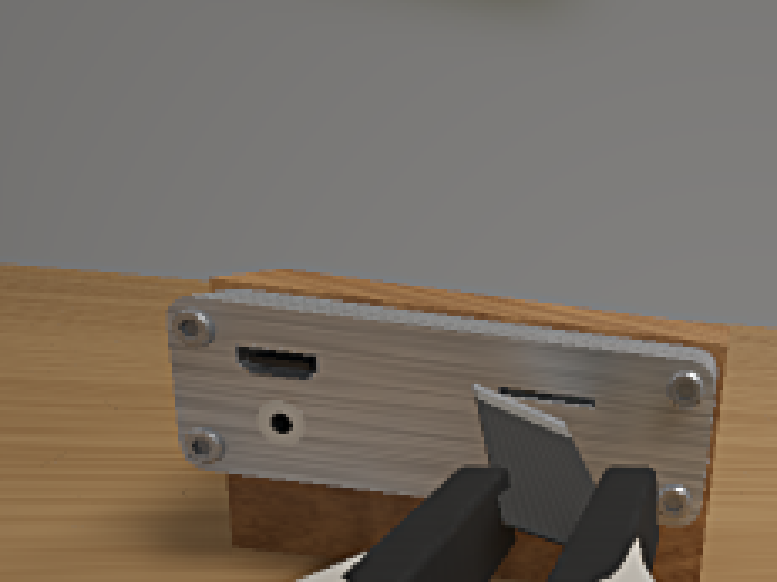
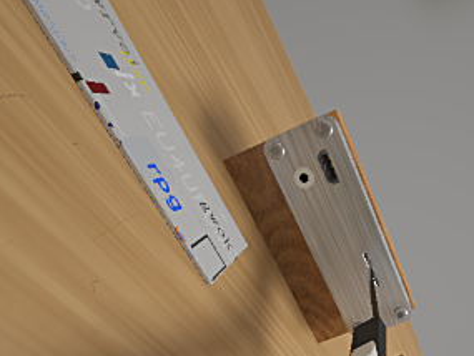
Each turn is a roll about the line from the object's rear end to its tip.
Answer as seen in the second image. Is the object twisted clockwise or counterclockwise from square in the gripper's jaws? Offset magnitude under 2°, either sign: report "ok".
clockwise
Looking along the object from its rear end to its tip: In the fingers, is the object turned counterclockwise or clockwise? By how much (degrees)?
31° clockwise
